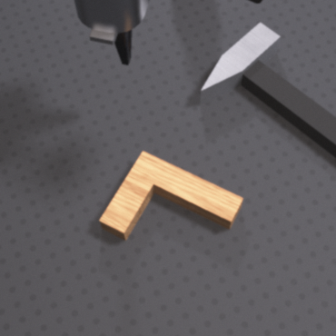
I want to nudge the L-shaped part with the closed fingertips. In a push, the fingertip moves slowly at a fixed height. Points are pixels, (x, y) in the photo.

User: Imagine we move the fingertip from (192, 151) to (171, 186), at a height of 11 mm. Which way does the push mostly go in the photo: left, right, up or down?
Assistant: down

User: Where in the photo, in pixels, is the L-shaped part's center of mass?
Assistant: (166, 195)

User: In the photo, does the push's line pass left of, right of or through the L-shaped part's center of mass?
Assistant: Through it

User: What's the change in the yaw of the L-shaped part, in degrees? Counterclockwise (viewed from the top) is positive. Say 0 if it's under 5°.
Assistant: 0
